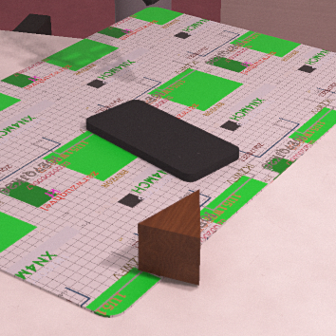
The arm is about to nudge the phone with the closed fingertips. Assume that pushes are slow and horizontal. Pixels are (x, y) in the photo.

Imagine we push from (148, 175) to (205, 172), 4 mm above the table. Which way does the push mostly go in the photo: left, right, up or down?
right

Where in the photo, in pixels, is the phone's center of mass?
(160, 138)

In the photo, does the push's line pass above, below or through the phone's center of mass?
Below it

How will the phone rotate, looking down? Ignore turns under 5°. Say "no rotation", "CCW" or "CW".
CCW
